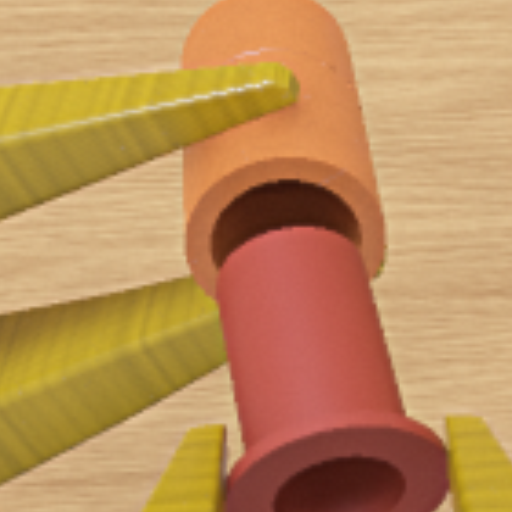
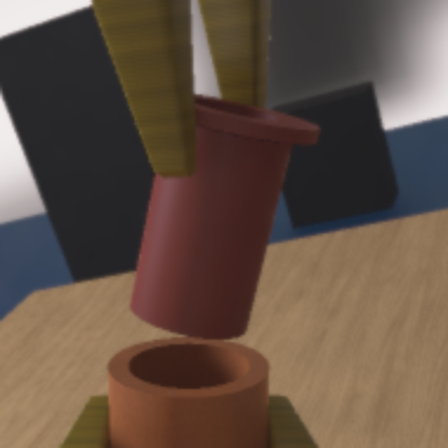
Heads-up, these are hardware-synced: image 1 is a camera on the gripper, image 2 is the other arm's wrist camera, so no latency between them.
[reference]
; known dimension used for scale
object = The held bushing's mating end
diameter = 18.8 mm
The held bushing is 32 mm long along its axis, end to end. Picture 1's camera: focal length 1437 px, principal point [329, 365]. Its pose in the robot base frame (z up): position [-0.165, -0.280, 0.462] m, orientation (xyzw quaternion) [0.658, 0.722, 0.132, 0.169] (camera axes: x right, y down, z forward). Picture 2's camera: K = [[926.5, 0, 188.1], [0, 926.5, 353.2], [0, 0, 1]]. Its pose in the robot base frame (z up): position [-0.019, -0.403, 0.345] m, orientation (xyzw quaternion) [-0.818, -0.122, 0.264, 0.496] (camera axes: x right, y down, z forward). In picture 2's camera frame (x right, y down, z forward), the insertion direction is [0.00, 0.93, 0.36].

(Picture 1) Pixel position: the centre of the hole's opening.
[286, 243]
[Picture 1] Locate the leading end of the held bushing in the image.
[290, 281]
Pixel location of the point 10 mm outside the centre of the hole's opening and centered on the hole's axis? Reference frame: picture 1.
[291, 290]
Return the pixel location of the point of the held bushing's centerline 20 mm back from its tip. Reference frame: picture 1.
[319, 407]
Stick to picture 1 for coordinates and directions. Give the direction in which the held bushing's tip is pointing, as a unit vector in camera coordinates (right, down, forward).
[-0.18, -0.76, 0.62]
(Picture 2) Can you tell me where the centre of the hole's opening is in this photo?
[188, 364]
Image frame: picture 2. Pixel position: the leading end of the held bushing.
[188, 316]
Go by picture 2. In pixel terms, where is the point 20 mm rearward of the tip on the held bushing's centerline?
[216, 192]
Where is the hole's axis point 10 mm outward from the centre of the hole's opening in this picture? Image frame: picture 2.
[188, 305]
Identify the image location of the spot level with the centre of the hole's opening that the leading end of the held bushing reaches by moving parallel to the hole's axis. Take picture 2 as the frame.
[188, 364]
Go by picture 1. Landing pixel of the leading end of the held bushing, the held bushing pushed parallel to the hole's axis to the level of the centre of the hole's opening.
[286, 243]
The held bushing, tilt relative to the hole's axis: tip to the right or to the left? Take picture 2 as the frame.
left
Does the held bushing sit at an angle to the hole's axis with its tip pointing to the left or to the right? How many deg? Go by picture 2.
left, 12°
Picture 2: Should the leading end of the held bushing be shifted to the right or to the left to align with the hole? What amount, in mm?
0.0 mm
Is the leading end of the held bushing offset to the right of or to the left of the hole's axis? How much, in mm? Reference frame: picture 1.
right, 0.1 mm
